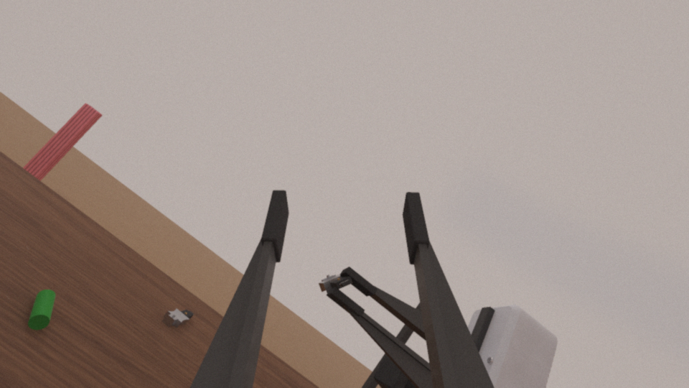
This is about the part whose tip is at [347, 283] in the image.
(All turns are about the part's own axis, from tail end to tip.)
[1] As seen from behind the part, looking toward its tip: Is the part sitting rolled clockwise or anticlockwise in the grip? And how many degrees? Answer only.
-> Anticlockwise, 31°
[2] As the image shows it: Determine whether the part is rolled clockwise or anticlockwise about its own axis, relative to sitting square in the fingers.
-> Clockwise
